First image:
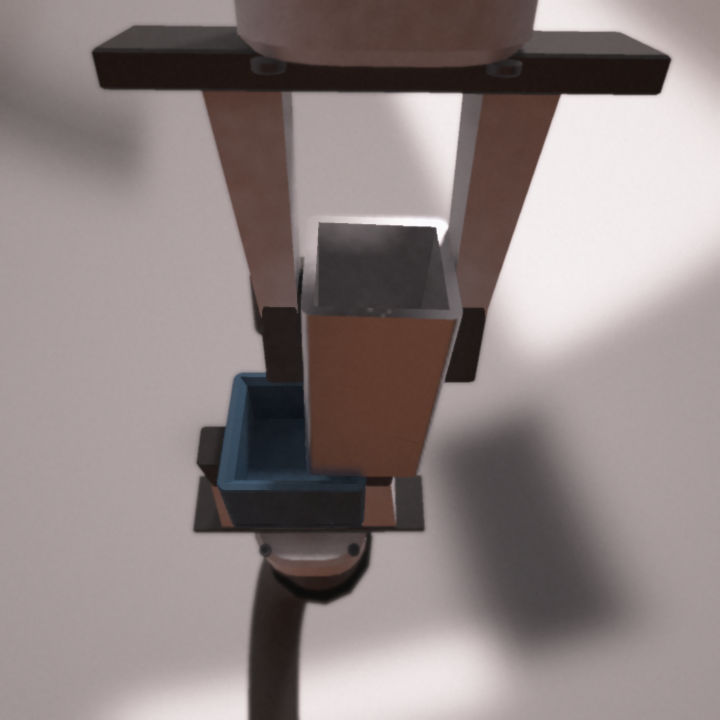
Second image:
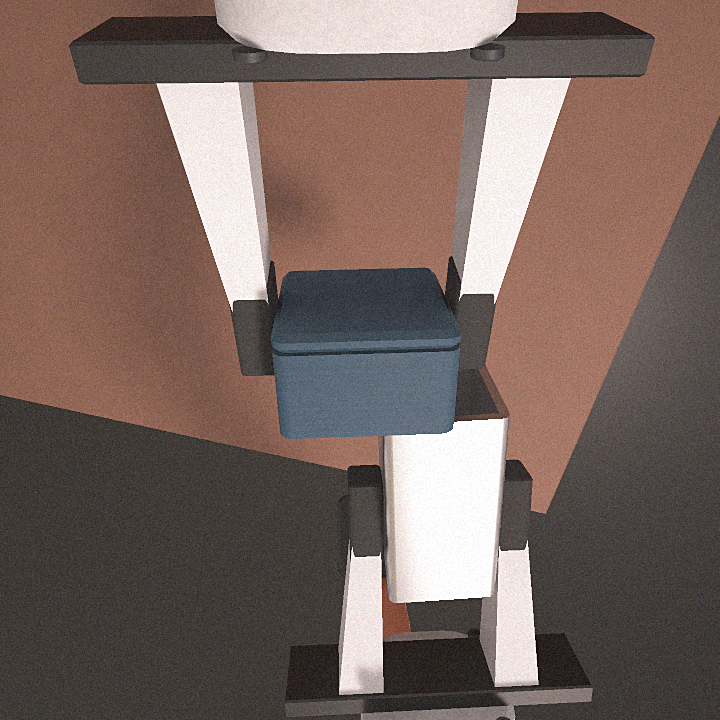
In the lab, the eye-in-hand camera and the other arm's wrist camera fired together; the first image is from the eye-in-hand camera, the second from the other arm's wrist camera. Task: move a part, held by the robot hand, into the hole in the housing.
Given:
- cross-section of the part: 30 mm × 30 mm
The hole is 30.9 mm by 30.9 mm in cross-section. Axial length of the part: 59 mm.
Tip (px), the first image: x=362, y=427
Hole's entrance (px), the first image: x=295, y=426
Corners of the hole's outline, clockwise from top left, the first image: x=246, y=382, x=350, y=382, x=350, y=476, x=232, y=477
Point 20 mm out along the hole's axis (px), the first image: x=289, y=384
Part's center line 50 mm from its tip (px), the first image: x=376, y=297
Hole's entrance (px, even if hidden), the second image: x=363, y=390
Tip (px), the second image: x=437, y=389
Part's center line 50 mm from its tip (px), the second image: x=434, y=535
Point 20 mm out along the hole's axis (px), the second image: x=363, y=453
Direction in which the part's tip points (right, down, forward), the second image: [-0.05, -0.88, -0.46]
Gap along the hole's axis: 1 mm
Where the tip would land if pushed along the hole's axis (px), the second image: x=437, y=385
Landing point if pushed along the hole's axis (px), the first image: x=362, y=429
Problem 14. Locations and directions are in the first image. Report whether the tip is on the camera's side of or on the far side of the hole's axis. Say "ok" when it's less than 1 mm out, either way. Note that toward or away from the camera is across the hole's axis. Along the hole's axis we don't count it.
Camera's side
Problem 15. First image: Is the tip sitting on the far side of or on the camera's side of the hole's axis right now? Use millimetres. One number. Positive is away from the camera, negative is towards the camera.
-2
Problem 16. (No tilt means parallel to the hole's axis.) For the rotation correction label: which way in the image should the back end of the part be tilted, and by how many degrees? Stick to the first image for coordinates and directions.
Left, 2.2°
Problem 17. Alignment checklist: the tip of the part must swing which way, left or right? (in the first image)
right
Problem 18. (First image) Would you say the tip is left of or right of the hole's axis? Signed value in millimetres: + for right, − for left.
19
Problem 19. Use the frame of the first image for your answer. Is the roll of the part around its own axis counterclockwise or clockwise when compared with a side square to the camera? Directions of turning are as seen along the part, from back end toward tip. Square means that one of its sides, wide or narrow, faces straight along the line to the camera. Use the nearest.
Counterclockwise
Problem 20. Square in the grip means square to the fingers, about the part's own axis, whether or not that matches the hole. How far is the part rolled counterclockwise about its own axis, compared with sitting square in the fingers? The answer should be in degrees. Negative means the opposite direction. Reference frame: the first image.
0.0
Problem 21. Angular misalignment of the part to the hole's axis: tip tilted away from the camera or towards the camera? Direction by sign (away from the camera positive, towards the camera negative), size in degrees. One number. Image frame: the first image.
-1.4
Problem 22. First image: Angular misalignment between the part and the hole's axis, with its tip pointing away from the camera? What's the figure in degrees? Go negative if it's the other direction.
-1.4
